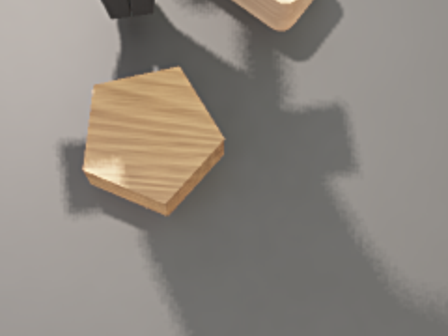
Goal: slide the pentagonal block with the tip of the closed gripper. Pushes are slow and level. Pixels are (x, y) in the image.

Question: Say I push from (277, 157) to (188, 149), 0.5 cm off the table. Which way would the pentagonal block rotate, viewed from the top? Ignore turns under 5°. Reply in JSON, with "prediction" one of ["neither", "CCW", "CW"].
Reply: {"prediction": "neither"}
